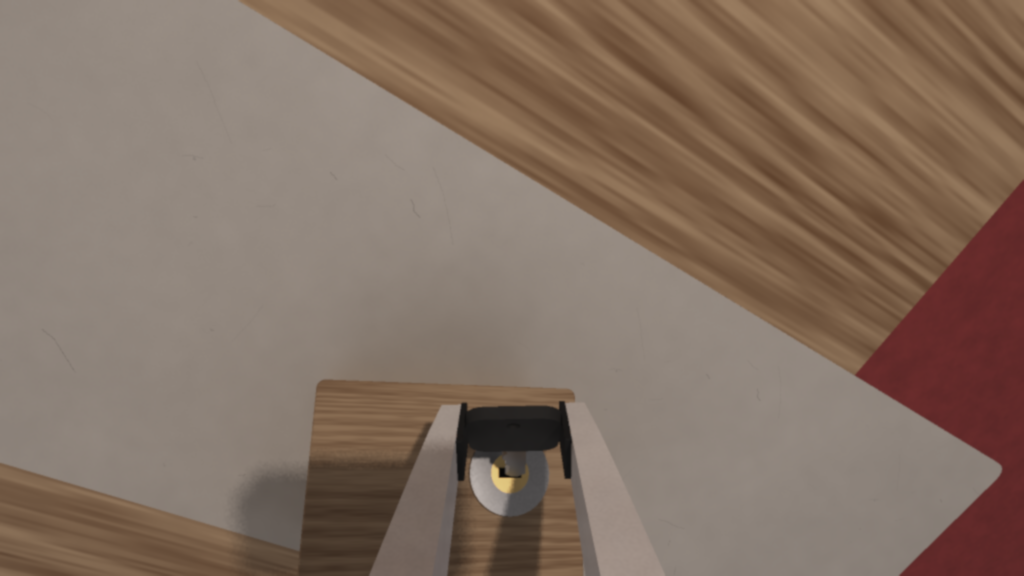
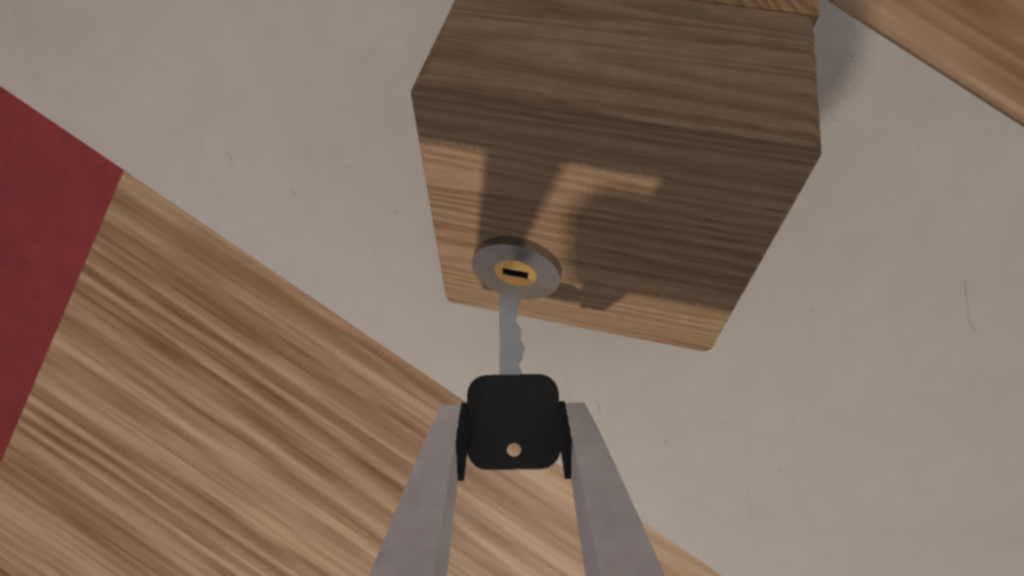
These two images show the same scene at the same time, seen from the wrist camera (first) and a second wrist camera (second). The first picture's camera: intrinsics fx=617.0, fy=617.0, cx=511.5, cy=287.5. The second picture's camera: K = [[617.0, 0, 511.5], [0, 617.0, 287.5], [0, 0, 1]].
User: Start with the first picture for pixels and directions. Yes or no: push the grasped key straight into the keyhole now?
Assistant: No. Tilt the grasped key's rear end 14 deg right and 12 deg down in the image, pivoting on its tip. Then push it straight in.
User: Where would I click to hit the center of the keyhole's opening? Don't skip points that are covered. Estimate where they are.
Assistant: (510, 472)
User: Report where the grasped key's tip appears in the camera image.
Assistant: (514, 472)
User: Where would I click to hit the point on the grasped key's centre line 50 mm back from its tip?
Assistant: (513, 416)
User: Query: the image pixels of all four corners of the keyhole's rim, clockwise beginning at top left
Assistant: (498, 467), (521, 467), (521, 478), (498, 478)
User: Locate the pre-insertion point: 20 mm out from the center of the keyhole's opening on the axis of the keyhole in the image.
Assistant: (524, 467)
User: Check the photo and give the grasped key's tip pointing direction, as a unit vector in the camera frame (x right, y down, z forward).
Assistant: [0.01, 0.55, 0.84]
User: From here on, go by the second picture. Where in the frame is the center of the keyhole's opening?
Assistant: (515, 273)
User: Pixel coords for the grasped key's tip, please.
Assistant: (511, 288)
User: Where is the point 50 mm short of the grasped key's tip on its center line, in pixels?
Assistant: (514, 458)
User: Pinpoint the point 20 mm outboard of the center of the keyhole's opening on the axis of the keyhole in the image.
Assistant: (500, 327)
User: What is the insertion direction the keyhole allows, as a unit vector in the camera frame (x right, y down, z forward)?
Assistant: [0.22, -0.81, 0.54]
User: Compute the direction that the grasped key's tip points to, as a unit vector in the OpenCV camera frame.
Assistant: [-0.02, -0.93, 0.36]
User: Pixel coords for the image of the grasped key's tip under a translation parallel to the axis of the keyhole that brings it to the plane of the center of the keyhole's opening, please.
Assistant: (515, 272)
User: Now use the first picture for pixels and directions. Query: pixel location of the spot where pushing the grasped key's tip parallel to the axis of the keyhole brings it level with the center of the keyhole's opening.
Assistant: (510, 473)
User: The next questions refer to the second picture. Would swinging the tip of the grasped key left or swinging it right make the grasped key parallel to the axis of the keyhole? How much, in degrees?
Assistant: Right, 15 deg
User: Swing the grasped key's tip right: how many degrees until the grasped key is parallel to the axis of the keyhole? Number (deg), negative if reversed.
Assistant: 15
